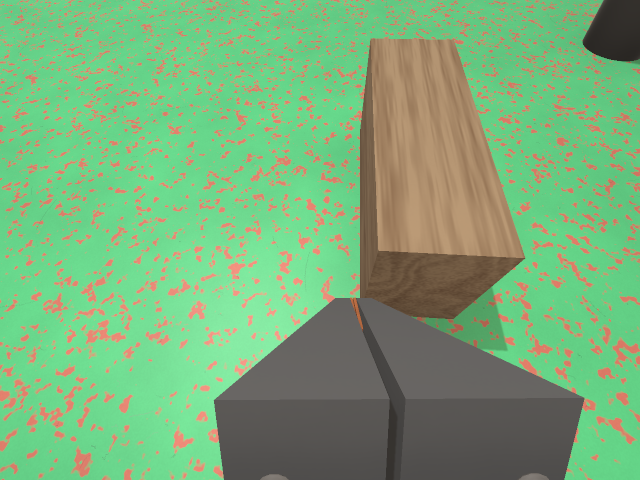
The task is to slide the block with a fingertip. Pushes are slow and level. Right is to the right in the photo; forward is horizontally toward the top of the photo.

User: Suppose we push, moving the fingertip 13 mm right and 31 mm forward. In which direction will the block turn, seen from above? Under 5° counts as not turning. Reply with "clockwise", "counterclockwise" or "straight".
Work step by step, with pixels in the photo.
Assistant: The push goes from (352, 315) to (379, 242).
In the photo, it goes mostly up.
The center of mass is at (409, 169). Projected to the push's height, it's at (414, 154).
The push's line passes through the center of mass.
Pushing up, through the center of mass, slides it with almost no turn.
Answer: straight
